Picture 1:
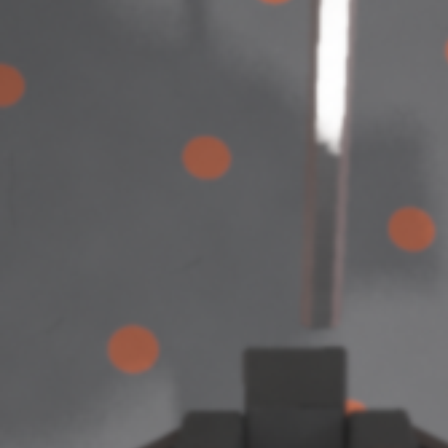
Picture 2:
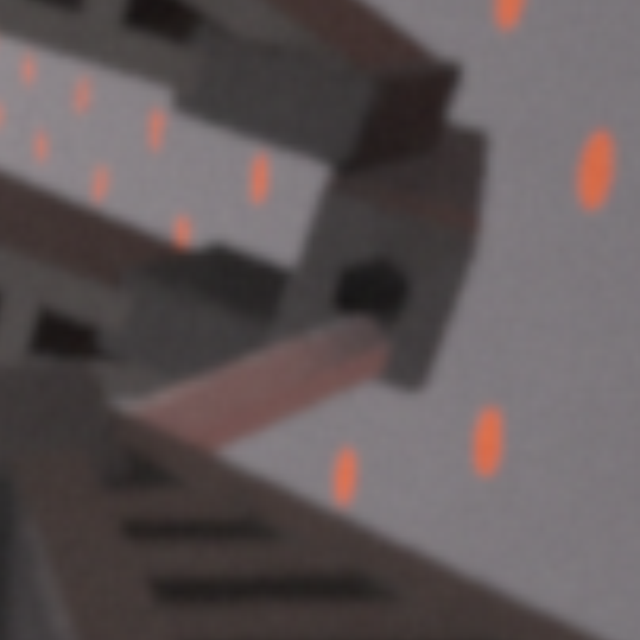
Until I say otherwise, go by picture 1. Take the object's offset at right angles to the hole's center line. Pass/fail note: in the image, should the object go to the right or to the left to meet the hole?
To the left
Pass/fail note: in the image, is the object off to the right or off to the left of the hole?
Off to the right
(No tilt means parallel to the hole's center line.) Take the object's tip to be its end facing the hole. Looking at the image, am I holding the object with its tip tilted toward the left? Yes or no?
Yes
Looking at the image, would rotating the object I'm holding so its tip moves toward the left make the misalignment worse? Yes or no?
Yes
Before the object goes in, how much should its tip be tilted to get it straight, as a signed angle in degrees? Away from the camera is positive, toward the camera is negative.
-19°
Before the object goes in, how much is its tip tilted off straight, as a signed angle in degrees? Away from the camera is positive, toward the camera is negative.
+19°
